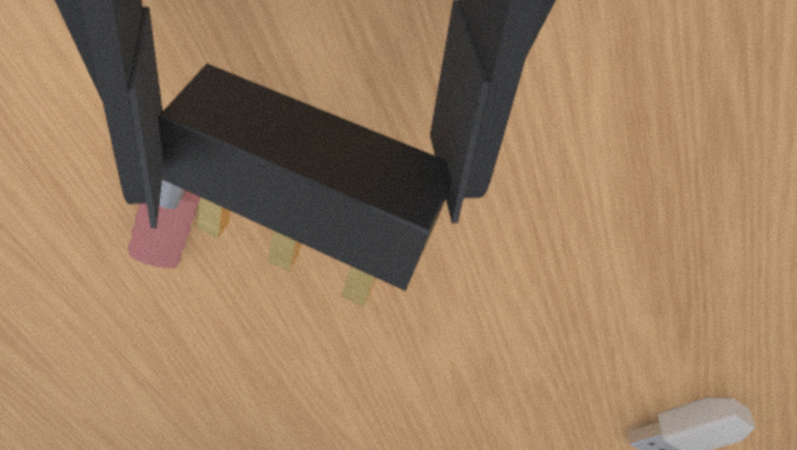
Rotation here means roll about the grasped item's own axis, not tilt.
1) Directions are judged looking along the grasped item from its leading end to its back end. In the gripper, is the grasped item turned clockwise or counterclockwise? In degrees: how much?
27° counterclockwise
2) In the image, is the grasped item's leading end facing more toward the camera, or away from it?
away
